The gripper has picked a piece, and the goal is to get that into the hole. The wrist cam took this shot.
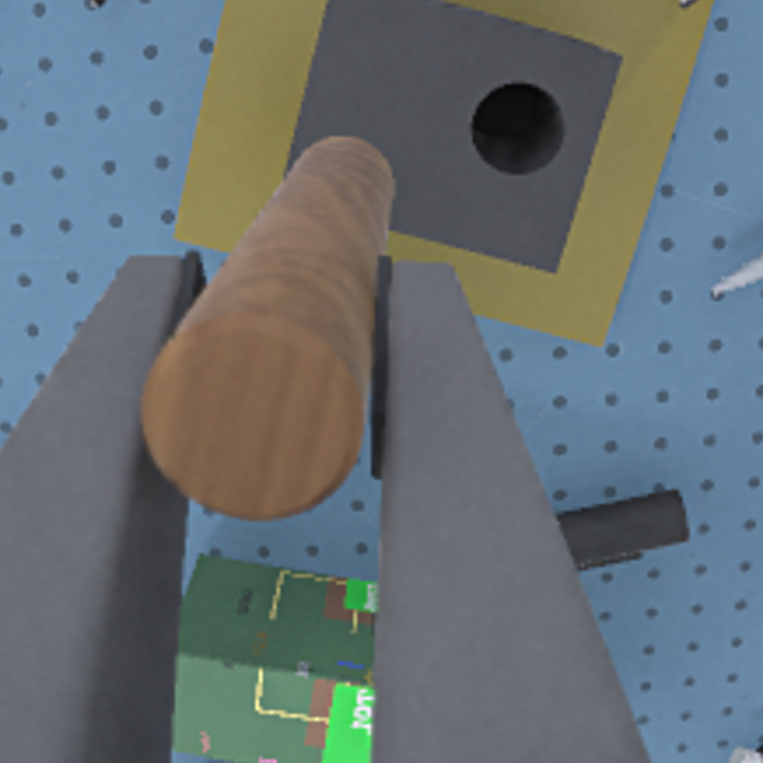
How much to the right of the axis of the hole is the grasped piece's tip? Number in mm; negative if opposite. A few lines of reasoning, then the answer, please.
Tip at (342, 185), hole at (518, 128)
Gap along the axis ≈ 27.2 mm
Pushed straight in, it lands at (354, 154)
Its miss has a component of 164.4 px to the left
Scale that way ≈ 6.04 px/mm
Offset = 164.4 / 6.04 = 27.2 mm
=> -27.2

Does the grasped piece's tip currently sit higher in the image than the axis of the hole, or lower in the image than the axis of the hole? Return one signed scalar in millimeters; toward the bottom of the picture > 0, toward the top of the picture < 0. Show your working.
Tip at (342, 185), hole at (518, 128)
Gap along the axis ≈ 27.2 mm
Pushed straight in, it lands at (354, 154)
Its miss has a component of 25.6 px toward the bottom of the picture
Scale that way ≈ 5.92 px/mm
Offset = 25.6 / 5.92 = 4.3 mm
=> 4.3

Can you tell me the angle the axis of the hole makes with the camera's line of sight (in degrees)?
10°

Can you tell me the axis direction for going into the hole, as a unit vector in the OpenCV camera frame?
[0.00, -0.36, 0.93]

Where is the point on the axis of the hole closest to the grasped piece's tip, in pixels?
(535, 156)
